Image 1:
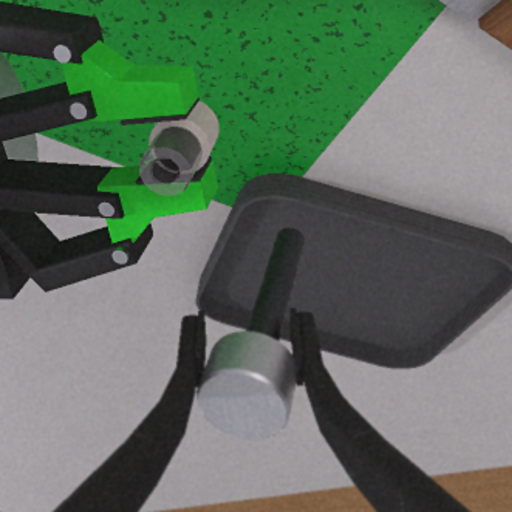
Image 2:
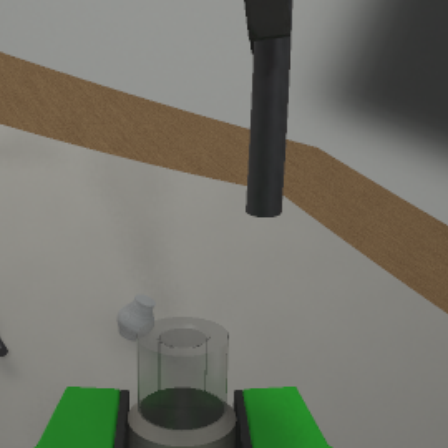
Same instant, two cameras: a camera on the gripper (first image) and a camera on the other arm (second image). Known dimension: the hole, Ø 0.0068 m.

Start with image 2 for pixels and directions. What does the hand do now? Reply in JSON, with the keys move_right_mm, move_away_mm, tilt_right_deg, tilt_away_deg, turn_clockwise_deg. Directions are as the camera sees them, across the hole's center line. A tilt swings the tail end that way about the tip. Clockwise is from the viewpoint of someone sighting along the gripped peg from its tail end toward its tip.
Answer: {"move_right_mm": -12.2, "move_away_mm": -30.2, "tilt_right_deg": -2, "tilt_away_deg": 3, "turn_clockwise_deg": 0}

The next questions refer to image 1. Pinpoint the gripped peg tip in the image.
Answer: (290, 239)

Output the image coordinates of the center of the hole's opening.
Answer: (165, 171)

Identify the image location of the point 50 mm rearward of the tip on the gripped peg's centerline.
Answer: (243, 401)

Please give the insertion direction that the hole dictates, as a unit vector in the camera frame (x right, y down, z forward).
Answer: [0.22, -0.45, 0.87]

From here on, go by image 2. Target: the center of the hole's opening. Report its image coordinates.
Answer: (182, 335)

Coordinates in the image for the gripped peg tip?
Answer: (263, 211)

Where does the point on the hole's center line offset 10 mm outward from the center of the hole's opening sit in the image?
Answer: (183, 272)

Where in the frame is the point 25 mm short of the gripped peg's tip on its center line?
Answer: (271, 75)

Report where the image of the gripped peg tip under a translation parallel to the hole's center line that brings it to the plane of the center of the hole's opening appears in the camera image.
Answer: (261, 264)

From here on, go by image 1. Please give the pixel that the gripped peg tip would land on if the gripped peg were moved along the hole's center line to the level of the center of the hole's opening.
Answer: (294, 216)

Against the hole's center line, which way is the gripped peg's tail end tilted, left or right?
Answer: Left

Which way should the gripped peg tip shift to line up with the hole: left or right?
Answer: Left

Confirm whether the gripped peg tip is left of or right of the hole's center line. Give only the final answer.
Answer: Right
